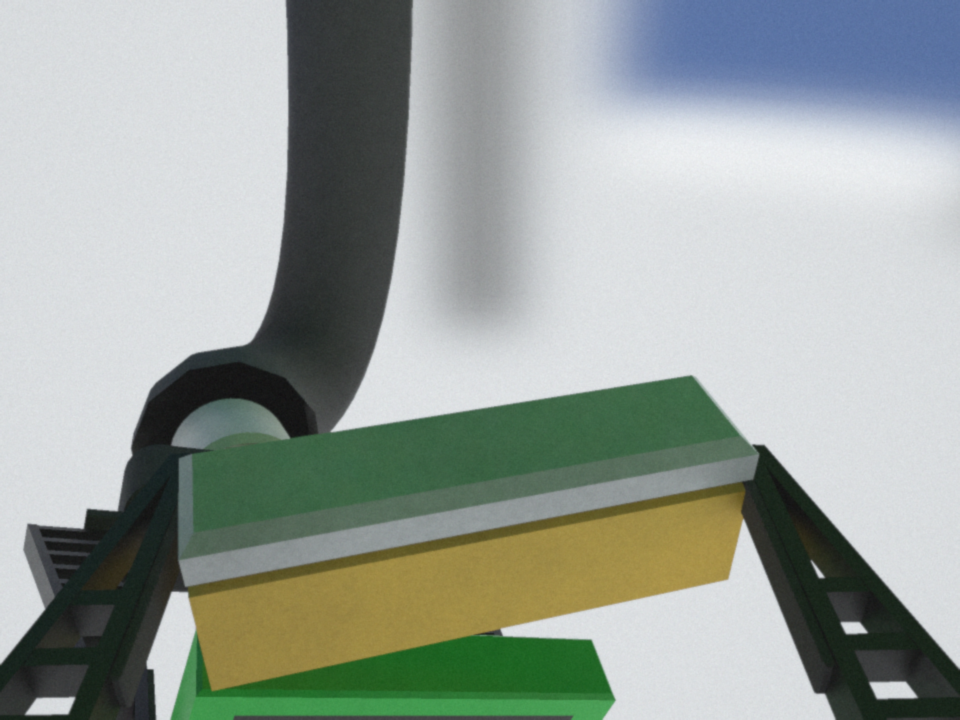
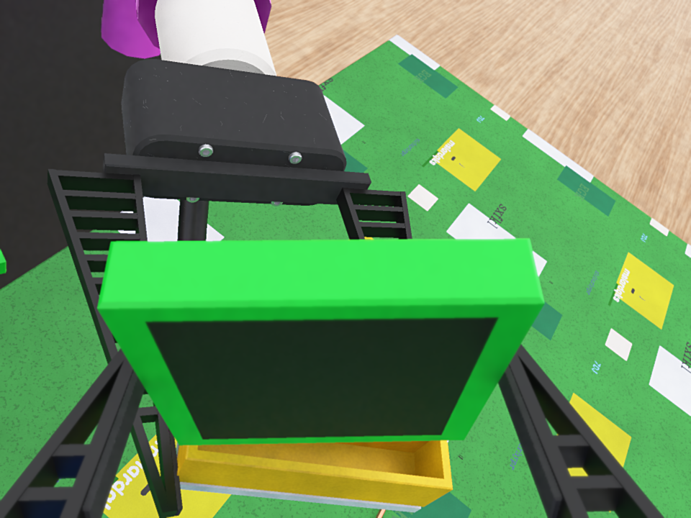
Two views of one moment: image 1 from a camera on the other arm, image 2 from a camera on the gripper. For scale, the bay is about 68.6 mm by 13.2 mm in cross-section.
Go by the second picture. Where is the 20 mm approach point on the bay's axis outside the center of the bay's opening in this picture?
(355, 412)

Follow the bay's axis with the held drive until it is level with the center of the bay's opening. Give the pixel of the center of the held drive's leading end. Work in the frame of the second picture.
(301, 443)

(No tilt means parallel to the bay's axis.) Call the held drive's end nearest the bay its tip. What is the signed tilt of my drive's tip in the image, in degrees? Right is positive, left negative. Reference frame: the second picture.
19.2°

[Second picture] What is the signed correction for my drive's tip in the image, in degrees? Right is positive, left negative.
-19.2°

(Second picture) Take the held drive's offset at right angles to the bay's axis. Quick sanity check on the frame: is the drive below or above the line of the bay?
Below

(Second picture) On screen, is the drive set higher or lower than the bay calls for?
lower

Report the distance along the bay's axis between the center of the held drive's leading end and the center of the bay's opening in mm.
17 mm

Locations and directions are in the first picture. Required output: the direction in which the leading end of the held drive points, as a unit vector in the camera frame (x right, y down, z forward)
[0.34, -0.79, -0.51]

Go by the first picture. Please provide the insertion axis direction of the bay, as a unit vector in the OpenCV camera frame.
[0.01, -0.82, -0.57]

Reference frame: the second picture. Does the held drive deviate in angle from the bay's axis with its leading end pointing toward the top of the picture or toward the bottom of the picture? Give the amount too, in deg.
up, 3.3°

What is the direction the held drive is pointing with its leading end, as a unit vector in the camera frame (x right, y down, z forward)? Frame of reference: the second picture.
[-0.03, 0.55, 0.84]

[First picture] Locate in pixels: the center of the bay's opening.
(470, 584)

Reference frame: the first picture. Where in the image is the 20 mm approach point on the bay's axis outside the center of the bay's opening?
(469, 670)

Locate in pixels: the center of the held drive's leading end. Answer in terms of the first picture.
(420, 661)

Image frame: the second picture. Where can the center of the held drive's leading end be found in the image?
(322, 419)

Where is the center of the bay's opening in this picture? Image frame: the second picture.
(328, 441)

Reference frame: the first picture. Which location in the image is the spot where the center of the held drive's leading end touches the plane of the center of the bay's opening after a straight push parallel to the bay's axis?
(416, 586)

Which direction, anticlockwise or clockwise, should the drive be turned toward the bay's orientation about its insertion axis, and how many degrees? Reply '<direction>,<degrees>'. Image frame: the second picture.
clockwise,1.7

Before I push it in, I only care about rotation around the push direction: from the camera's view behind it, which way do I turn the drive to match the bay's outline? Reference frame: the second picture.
Clockwise

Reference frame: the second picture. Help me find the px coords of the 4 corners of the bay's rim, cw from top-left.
(203, 400), (439, 433), (444, 479), (197, 450)

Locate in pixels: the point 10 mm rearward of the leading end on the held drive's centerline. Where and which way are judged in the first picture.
(401, 699)

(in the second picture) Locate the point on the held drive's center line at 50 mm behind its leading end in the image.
(323, 323)

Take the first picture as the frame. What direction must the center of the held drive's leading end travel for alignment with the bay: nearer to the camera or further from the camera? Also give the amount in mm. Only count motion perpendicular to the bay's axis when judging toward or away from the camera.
0 mm

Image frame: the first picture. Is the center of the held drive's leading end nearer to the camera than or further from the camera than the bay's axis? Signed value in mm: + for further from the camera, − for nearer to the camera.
0
